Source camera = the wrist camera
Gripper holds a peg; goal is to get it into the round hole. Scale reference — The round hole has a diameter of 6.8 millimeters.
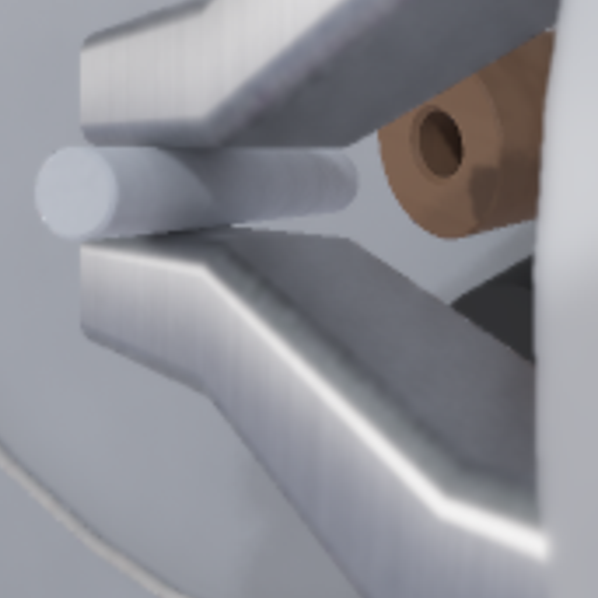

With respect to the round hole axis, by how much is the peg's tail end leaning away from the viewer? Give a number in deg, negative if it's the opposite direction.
-34

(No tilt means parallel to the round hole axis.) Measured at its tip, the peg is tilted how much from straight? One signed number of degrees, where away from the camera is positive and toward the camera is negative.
+34°

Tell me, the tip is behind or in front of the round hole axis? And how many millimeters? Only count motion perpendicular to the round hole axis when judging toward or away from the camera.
4 mm behind

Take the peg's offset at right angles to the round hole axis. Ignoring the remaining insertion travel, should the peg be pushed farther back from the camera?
No.

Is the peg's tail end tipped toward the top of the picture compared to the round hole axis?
yes

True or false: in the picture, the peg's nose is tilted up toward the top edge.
False
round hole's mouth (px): [435, 145]
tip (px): [329, 180]
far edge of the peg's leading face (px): [300, 185]
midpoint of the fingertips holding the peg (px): [159, 186]
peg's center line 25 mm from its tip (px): [229, 186]
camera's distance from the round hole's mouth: 14.7 cm
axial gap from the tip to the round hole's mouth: 12 mm
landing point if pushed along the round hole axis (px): [417, 163]
